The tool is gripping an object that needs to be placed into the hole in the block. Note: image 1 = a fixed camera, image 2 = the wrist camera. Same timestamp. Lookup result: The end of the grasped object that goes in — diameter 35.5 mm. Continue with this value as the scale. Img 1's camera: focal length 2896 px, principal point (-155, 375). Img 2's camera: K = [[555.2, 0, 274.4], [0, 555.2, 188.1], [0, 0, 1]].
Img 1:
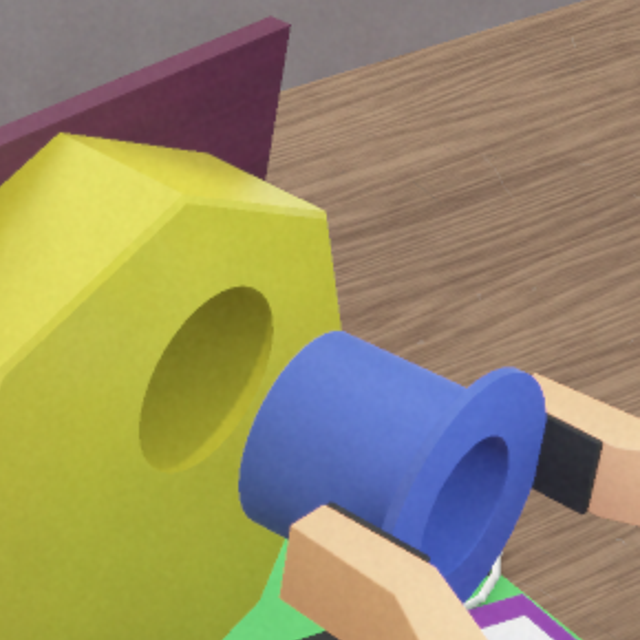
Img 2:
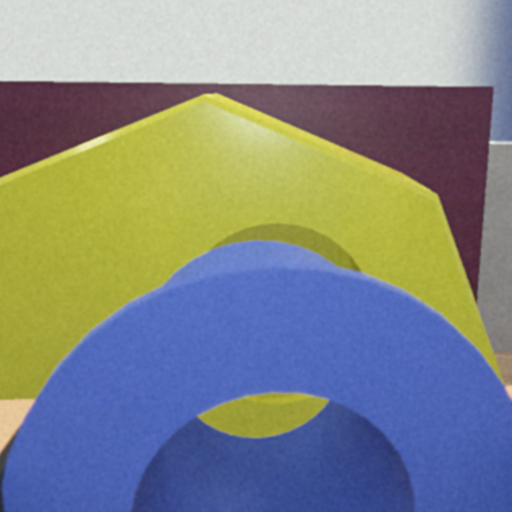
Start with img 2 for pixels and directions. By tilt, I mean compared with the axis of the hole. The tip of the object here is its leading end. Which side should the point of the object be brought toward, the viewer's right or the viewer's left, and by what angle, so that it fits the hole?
The viewer's right, 3°
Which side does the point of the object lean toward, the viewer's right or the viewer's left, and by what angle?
The viewer's left, 3°
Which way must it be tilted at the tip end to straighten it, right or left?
right
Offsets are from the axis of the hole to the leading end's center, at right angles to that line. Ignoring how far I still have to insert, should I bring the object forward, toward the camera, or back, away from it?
I should bring it back.
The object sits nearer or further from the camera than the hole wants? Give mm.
Nearer, 3.2 mm.
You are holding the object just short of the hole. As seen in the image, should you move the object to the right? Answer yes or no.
Yes
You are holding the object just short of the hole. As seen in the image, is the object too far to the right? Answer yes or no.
No
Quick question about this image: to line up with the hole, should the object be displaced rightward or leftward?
It should be displaced rightward.
